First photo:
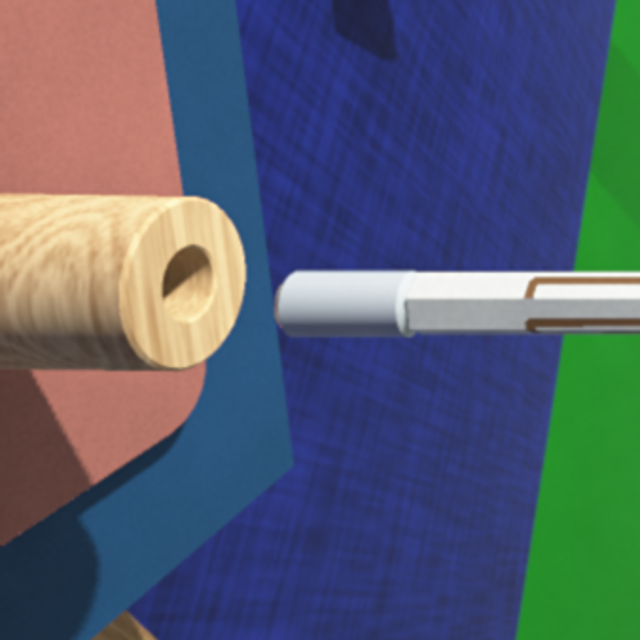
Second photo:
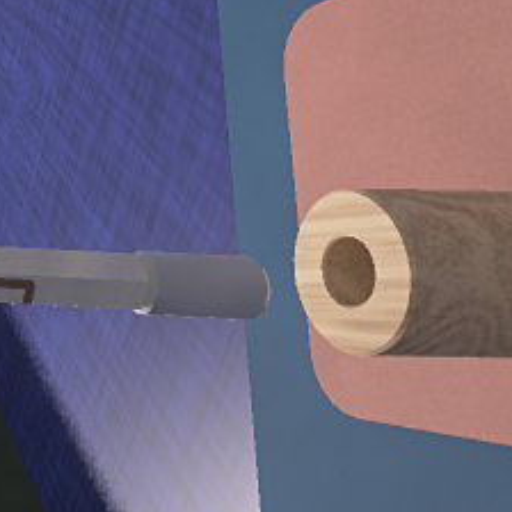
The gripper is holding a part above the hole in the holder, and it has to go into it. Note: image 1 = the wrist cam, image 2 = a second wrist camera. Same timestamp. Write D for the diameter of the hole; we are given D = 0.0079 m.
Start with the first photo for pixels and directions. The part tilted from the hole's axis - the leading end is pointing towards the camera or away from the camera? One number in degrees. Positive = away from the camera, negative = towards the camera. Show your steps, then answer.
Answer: If it were straight, the part would be seen about 59° from end-on
It's seen about 61° from end-on
Its back end leans 61 - 59 = 2° away from the camera, so its leading end points towards the camera
So: -2
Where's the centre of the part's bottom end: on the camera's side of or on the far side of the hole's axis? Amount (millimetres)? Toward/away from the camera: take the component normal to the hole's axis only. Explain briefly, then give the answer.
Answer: The first photo: leading end at (287, 304), hole at (190, 283)
The second photo: leading end at (256, 288), hole at (347, 271)
Let g be the gap along the axis, d the offset away from the first photo's camera, and s the offset downward in the first photo
s ≈ 2.1 mm
In the first photo it looks 8.6 mm out along the axis: 0.82 g + 0.57 d - 0.01 s = 8.6
In the second photo it looks 2.1 mm across the axis (down is positive): -0.95 d + 0.32 s = 2.1
Solving: g = 11.6 mm, d = -1.5 mm
So: 1.5 mm to the camera's side
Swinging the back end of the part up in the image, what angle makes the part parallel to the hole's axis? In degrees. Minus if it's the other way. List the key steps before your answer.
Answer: Leading end at (287, 304)
30 mm back along its center line: (572, 303)
If it were straight, that would be at (569, 308)
The difference has a component of 4.5 px up in the image
At about 9.34 px/mm, that's 4.5 / 9.34 = 0.5 mm
Its back end leans asin(0.5 / 30) = 1° that way, so its leading end points down in the image
So: -1
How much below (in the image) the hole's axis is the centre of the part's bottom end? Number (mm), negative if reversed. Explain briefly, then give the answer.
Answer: Leading end at (287, 304), hole at (190, 283)
Gap along the axis ≈ 11.5 mm
Pushed straight in, it lands at (178, 302)
Its miss has a component of 19.4 px down in the image
Scale that way ≈ 9.41 px/mm
Offset = 19.4 / 9.41 = 2.1 mm
So: 2.1
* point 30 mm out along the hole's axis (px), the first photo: (468, 287)
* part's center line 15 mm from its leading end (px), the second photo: (121, 281)
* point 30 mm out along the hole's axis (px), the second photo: (84, 267)
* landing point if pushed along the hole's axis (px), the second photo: (358, 290)
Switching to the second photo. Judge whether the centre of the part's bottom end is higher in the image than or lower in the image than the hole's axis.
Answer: lower
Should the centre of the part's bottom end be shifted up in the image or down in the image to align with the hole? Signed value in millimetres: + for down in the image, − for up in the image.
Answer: -2.1
